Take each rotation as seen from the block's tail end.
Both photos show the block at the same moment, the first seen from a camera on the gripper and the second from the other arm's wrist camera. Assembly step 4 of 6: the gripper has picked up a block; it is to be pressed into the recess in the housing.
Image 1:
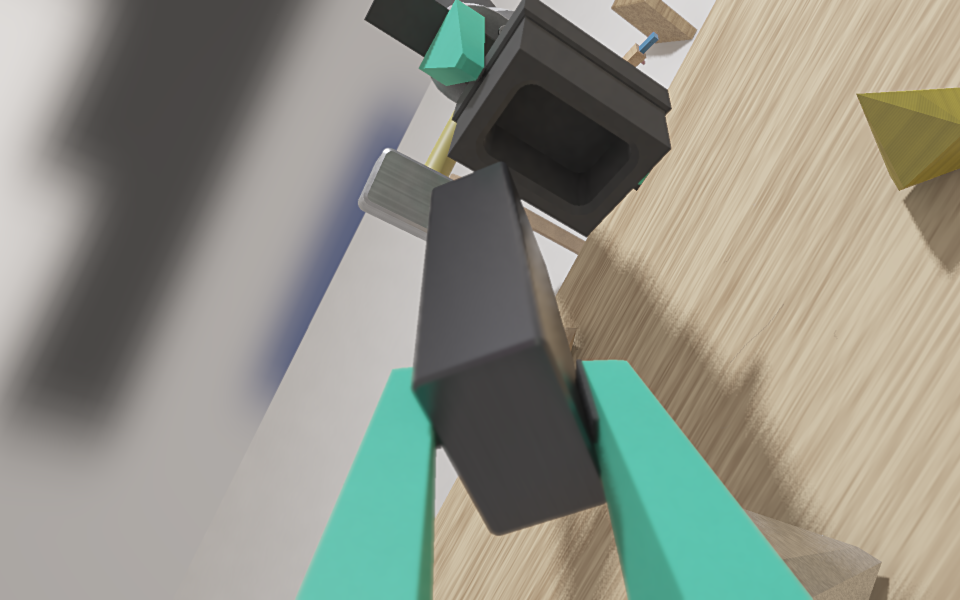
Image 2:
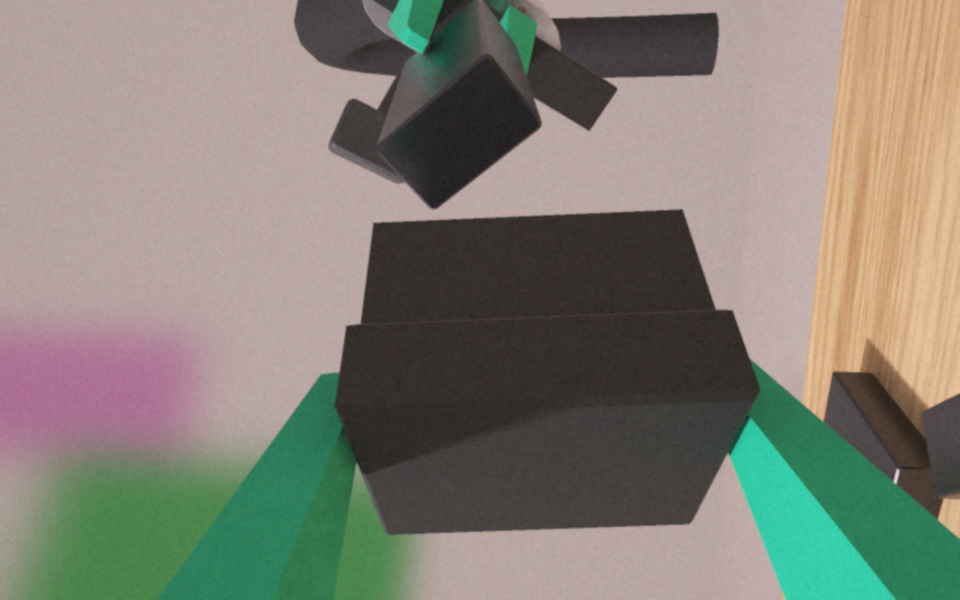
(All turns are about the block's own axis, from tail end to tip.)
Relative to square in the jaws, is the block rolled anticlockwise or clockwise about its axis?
anticlockwise
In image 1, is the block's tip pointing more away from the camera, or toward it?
away
